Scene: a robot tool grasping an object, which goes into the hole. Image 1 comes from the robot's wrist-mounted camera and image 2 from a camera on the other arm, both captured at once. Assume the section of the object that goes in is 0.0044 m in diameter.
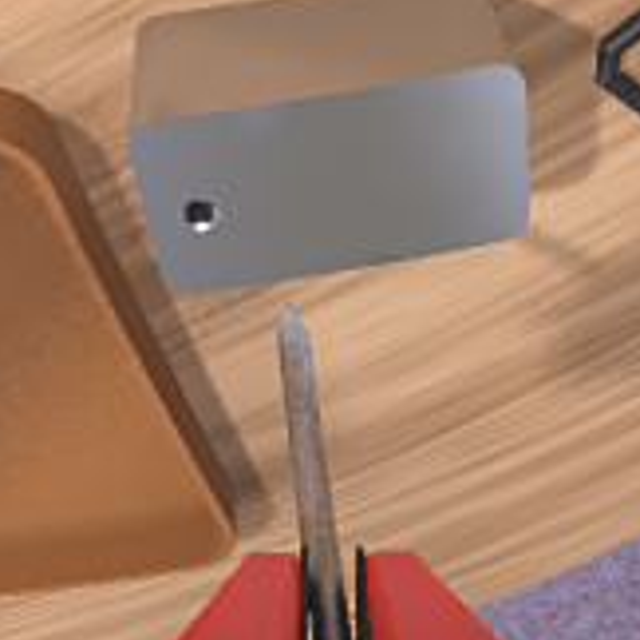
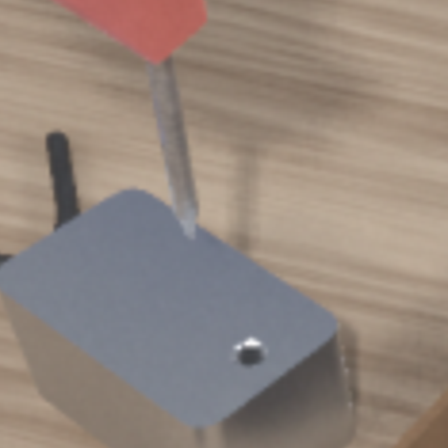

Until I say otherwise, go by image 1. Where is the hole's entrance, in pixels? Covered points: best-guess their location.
[199, 214]
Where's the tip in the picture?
[289, 302]
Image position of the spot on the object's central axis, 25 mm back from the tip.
[306, 443]
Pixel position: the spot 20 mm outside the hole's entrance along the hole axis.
[202, 303]
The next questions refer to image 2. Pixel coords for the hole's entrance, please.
[249, 353]
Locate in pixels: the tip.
[191, 237]
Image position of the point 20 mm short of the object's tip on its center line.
[175, 147]
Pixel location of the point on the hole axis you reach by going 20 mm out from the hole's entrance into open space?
[231, 275]
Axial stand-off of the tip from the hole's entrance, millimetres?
20.5 mm
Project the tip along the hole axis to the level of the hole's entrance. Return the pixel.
[212, 316]
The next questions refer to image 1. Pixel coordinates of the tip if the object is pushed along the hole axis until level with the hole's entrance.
[277, 212]
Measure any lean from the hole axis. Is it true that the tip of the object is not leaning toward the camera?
No
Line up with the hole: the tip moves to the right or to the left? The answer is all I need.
Left
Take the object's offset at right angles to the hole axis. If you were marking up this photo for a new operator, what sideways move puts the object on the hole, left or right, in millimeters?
Left, 12.1 mm
